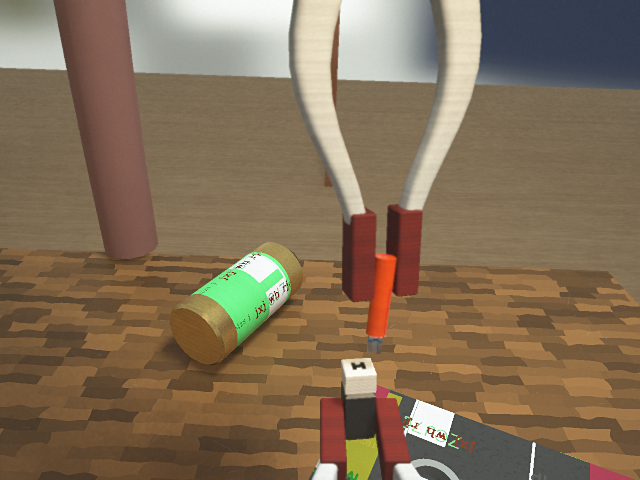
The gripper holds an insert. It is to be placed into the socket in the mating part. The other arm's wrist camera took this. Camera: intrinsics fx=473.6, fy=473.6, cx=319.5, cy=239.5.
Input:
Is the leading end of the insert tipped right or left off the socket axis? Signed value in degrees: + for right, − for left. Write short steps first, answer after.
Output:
Leading end at [373, 350]
30 mm back along its center line: [385, 261]
If it were straight, that would be at [376, 261]
The difference has a component of 9.1 px right
At about 3.37 px/mm, that's 9.1 / 3.37 = 2.7 mm
Its back end leans asin(2.7 / 30) = 5° that way, so its leading end points left
Answer: -5
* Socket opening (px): [358, 366]
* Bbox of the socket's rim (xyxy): [350, 362, 366, 370]
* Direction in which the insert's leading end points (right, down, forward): [-0.09, 0.96, 0.28]
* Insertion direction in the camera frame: [0.01, 0.96, 0.29]
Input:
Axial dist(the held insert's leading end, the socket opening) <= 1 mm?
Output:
No
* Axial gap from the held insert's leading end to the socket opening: 6.1 mm
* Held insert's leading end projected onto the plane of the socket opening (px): [373, 367]
